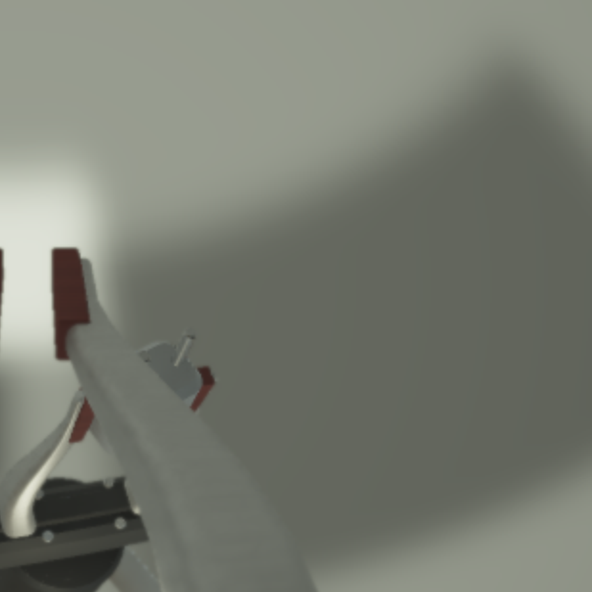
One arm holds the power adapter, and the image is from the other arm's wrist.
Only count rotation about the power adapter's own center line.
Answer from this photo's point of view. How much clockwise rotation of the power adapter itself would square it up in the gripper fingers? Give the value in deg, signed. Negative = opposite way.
19
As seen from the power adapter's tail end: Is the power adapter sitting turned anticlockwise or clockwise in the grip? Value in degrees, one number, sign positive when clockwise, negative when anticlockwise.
19
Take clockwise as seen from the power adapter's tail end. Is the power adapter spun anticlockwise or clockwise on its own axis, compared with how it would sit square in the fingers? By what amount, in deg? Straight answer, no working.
19° clockwise
